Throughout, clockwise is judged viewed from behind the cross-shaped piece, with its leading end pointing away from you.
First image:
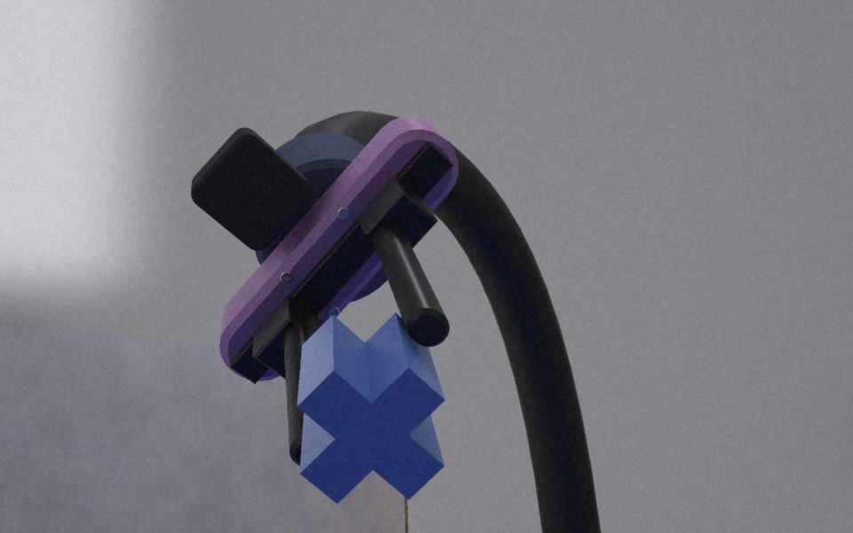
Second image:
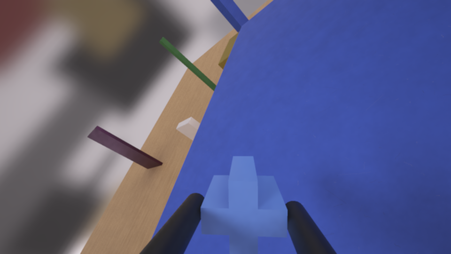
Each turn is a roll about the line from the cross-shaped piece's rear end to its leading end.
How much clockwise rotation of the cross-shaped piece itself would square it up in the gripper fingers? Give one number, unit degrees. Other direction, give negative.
2.9
